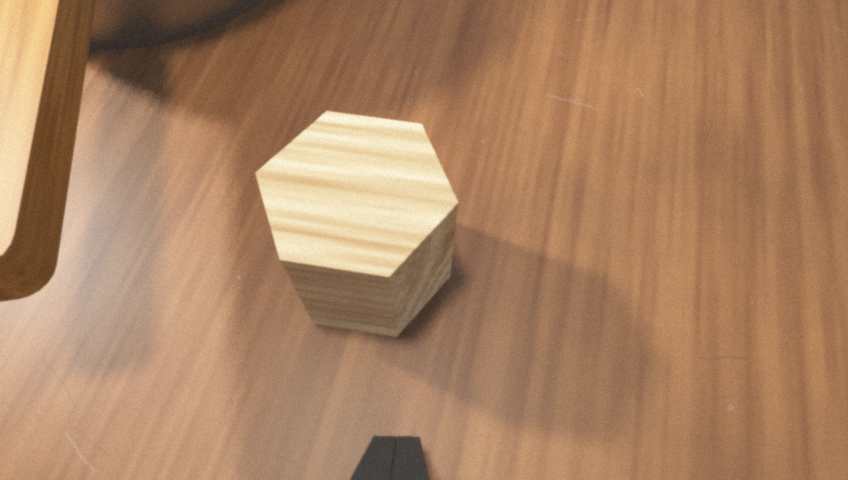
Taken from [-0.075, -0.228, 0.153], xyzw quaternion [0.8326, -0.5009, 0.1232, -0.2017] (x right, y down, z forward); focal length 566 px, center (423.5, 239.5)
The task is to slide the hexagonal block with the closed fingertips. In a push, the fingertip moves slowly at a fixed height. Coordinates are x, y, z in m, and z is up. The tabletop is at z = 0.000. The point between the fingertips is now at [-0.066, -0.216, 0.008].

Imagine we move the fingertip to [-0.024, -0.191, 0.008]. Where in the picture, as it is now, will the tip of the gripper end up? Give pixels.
[388, 282]

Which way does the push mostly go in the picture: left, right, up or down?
up

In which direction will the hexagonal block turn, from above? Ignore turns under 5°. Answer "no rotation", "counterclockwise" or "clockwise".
counterclockwise
